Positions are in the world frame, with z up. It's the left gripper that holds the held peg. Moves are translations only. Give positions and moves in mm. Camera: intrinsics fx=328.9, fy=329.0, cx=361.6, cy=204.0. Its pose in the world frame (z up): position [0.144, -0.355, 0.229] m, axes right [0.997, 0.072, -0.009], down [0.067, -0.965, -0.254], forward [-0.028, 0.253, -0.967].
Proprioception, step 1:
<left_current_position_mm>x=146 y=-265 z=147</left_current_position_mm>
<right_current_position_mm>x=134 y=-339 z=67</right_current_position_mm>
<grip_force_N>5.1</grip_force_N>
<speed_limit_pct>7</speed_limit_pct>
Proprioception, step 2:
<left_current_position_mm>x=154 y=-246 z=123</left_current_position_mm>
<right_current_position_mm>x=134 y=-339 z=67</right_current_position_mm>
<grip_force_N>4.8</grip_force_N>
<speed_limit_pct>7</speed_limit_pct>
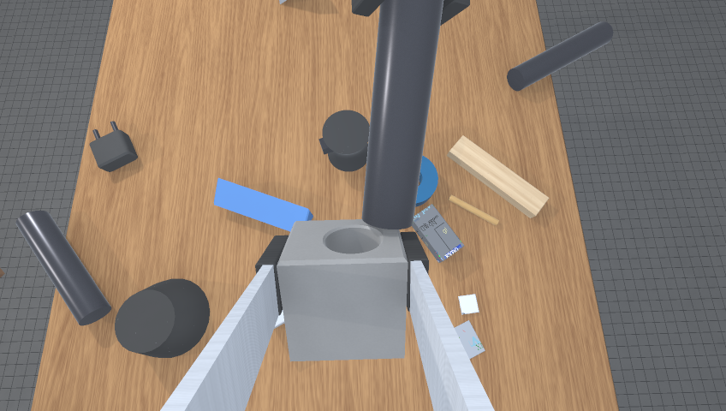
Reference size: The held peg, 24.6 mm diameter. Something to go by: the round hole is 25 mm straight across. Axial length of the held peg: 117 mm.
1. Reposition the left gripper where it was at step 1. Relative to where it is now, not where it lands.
x=-8 y=-19 z=24

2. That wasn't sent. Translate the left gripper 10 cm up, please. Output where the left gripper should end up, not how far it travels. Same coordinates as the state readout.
x=154 y=-246 z=223
